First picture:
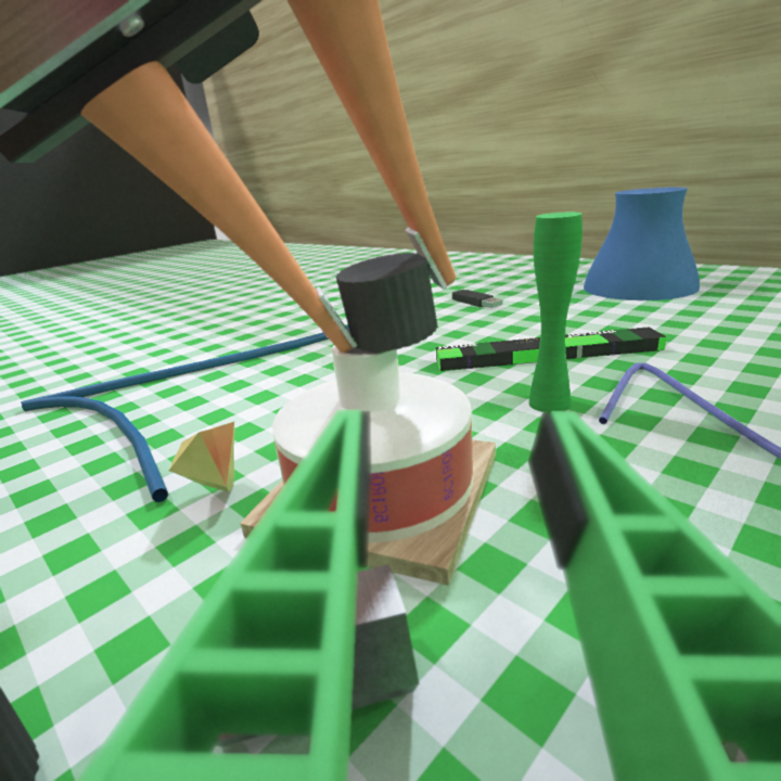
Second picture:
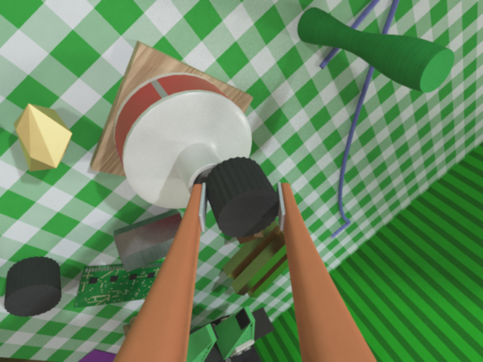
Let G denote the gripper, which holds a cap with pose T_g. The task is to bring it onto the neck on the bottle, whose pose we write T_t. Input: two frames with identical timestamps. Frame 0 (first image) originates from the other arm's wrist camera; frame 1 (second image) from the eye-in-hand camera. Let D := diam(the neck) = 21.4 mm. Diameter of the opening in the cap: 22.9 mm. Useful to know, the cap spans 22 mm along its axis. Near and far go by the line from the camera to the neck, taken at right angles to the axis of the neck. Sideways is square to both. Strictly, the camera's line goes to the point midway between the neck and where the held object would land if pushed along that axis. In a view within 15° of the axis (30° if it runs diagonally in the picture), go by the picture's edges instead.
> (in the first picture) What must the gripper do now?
Swing the cap's tail end 7 degrees right and 3 degrees to the far side, pivoting on its leading end. Shift the cap 10.4 mm left and 0.8 mm to the near side. Then push it straight on.
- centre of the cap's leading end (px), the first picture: (394, 332)
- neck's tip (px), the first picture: (363, 344)
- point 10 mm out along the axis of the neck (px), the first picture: (360, 315)
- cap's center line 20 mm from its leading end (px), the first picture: (382, 273)
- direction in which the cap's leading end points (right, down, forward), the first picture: [0.21, 0.87, 0.45]
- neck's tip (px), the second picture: (210, 183)
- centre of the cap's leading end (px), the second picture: (233, 181)
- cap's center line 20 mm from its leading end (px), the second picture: (248, 211)
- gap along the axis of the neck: 2.7 mm
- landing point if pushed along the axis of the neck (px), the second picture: (231, 178)
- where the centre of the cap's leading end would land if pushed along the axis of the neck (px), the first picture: (395, 340)
